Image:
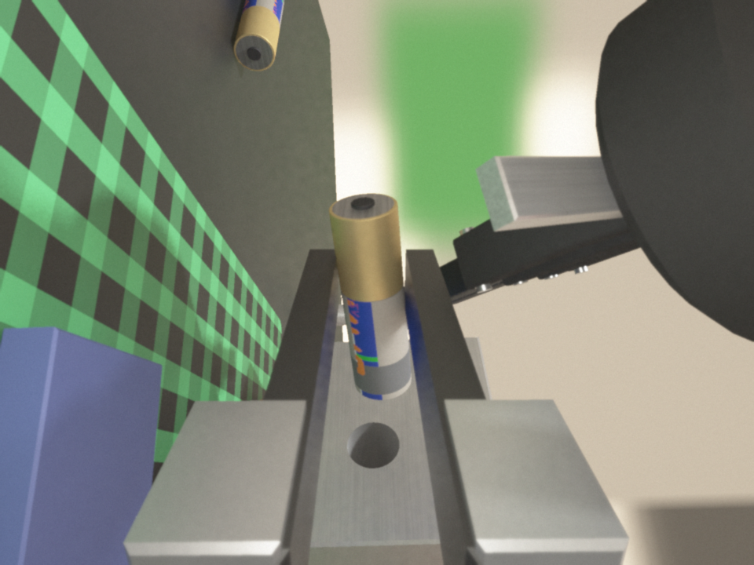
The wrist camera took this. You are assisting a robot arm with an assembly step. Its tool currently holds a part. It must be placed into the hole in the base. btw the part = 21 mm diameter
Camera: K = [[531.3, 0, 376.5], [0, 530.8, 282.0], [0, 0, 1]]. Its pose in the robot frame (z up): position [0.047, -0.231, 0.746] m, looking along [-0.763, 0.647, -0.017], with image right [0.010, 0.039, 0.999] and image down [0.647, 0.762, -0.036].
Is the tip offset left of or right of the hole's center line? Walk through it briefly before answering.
Tip at [383, 380], hole at [373, 444]
Gap along the axis ≈ 41.0 mm
Pushed straight in, it lands at [386, 443]
Its miss has a component of 12.9 px right
Scale that way ≈ 2.38 px/mm
Offset = 12.9 / 2.38 = 5.4 mm
Answer: right
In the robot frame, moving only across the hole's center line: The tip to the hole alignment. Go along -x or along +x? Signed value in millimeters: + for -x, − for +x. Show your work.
Move right ≈ -5.4 mm, along [-0.04, 0.00, 1.00]
Move farther from the camera ≈ -0.1 mm, along [-1.00, 0.00, -0.04]
x: -5.4 × -0.04 + -0.1 × -1.0 = 0.3 mm
Answer: -0.3
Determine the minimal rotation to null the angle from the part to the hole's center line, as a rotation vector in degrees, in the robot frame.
[-3, 0, 9]
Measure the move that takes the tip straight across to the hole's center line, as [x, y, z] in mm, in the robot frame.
[0.3, 0.0, -5.4]
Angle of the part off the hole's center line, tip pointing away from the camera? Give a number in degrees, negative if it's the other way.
-9
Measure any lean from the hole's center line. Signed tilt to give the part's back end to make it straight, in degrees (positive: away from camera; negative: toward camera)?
-9°
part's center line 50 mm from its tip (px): [369, 263]
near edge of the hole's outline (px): [374, 468]
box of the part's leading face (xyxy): [355, 362, 411, 400]
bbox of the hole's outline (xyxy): [347, 422, 399, 468]
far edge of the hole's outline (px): [372, 422]
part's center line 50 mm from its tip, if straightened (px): [378, 277]
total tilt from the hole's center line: 10°
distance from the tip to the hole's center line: 5.4 mm
